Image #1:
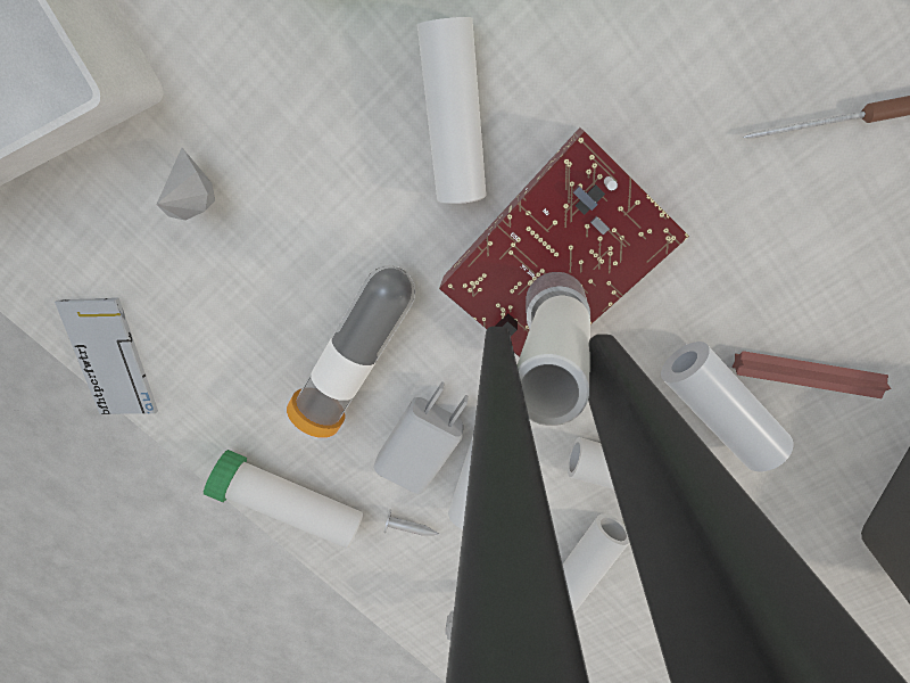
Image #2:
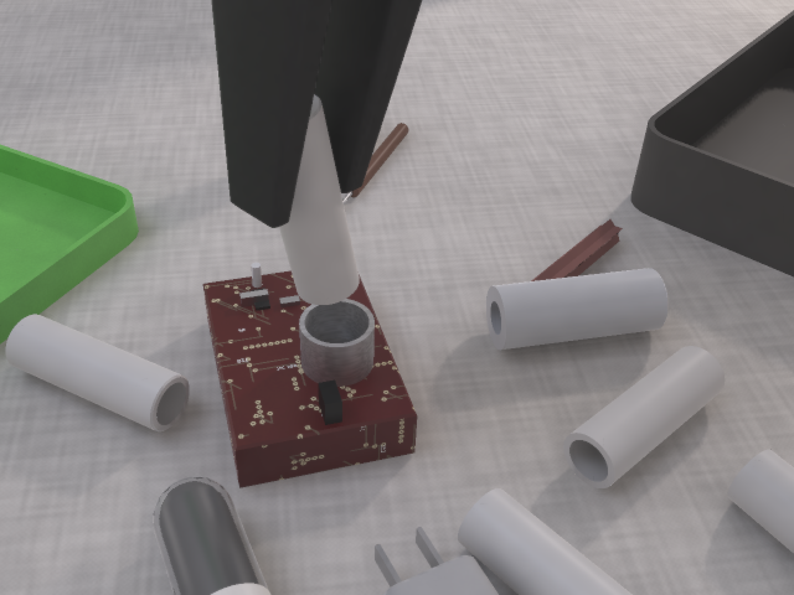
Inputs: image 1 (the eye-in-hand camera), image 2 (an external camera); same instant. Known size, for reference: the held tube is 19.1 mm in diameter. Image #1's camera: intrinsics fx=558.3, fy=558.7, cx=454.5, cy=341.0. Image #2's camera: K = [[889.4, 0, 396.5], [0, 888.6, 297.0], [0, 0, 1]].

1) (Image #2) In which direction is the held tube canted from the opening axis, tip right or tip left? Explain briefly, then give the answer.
Tip at (328, 283)
30 mm back along its center line: (308, 203)
If it were straight, that would be at (326, 199)
The difference has a component of 18.2 px left
At about 3.61 px/mm, that's 18.2 / 3.61 = 5.0 mm
Its tail end leans asin(5.0 / 30) = 10° that way, so its tip points right
=> right
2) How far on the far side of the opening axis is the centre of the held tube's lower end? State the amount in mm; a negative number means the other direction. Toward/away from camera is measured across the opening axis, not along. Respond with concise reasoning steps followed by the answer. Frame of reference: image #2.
Image #2: tip at (328, 283), opening at (337, 321)
Image #1: tip at (561, 322), opening at (558, 316)
Let g be the gap along the axis, d the offset away from image #2's camera, and s the offset to the right in image #2
s ≈ -2.5 mm
In image #2 it looks 11.5 mm out along the axis: 0.75 g + 0.66 d = 11.5
In image #1 it looks 0.9 mm across the axis (right is positive): 0.92 d + 0.4 s = 0.9
Solving: g = 13.5 mm, d = 2.1 mm
=> 2.1
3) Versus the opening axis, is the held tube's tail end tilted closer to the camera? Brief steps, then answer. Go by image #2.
If it were straight, the held tube would be seen about 51° from end-on
It's seen about 50° from end-on
Its tail end leans 51 - 50 = 1° closer to the camera, so its tip points farther from the camera
=> yes
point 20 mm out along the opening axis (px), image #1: (562, 339)
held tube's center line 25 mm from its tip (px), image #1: (557, 345)
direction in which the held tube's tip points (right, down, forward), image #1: [0.23, -0.31, 0.92]
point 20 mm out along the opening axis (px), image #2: (336, 270)
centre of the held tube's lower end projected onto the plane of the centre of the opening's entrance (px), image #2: (328, 317)
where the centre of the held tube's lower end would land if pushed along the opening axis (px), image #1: (559, 307)
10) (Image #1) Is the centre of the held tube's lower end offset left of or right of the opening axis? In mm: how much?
0.9 mm right
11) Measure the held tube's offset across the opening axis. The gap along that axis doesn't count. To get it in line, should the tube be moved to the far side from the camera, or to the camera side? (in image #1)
To the far side from the camera, 3.1 mm.
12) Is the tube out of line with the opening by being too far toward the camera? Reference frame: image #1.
Yes
